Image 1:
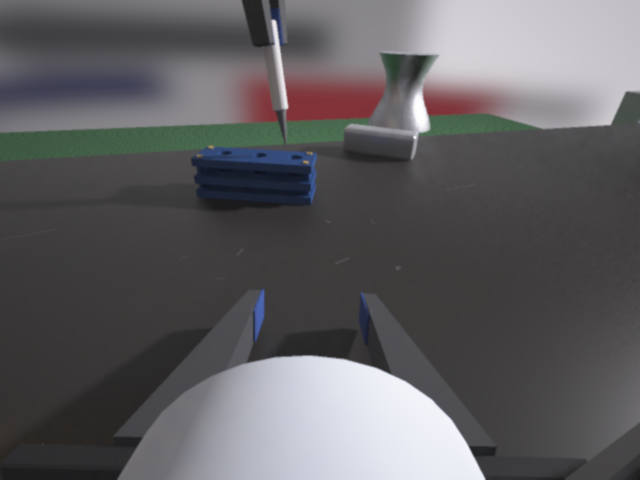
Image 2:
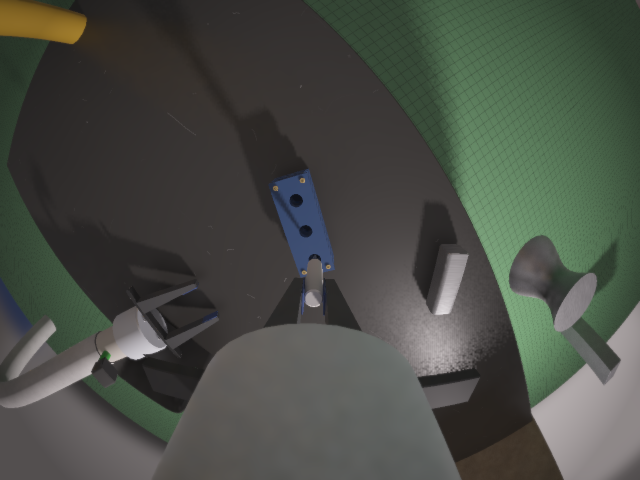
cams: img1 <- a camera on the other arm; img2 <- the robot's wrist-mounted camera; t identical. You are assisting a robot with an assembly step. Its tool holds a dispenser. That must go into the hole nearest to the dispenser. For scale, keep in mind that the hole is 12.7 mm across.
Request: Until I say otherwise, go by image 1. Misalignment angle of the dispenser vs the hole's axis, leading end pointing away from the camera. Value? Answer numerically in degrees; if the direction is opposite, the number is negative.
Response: -5
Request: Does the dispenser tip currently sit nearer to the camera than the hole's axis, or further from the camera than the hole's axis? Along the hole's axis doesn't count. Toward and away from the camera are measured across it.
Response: further
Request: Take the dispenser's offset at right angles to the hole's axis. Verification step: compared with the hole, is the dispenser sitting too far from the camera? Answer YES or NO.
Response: YES
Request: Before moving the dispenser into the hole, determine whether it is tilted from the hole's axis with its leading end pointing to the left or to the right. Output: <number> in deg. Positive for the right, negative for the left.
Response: 7
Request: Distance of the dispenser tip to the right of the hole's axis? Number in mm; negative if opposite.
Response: -8.1
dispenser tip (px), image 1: (285, 144)
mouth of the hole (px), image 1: (295, 157)
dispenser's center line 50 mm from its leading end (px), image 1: (276, 80)
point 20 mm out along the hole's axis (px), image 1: (295, 133)
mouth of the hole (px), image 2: (314, 259)
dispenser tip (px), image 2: (315, 255)
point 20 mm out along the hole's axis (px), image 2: (314, 269)
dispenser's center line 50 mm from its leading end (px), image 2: (314, 274)
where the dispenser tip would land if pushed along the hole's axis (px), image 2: (315, 251)
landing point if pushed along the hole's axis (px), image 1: (285, 155)
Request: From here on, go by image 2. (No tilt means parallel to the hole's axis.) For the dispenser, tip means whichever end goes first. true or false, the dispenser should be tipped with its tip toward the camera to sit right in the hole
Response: true
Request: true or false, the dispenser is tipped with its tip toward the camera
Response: false
